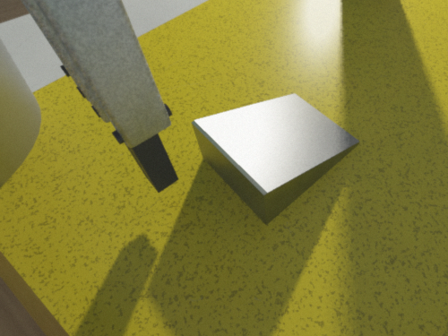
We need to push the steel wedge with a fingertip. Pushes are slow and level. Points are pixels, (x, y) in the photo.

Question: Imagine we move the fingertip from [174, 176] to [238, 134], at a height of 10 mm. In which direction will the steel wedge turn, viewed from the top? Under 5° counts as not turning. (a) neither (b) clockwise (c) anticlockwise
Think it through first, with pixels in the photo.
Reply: In the photo, it goes mostly right.
The center of mass is at [269, 149].
The push's line passes above the center of mass.
Pushing right, above the center of mass, turns it clockwise.
Answer: b
